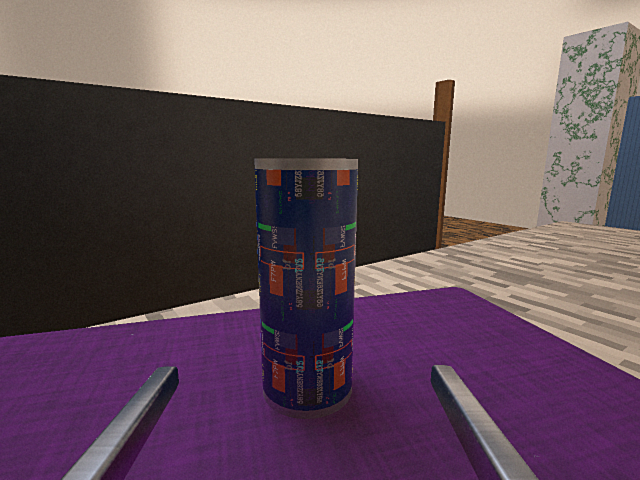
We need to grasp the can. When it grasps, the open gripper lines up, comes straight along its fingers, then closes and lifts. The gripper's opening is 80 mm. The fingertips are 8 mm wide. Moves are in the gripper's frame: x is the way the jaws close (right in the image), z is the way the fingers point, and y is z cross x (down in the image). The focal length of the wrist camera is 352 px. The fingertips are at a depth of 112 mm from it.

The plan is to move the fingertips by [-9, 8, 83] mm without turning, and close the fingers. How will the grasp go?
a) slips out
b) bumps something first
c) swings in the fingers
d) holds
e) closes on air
d

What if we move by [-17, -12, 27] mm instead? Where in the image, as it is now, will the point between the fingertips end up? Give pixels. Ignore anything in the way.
[261, 304]

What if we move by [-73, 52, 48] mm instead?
[155, 413]

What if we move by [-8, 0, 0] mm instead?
[281, 375]
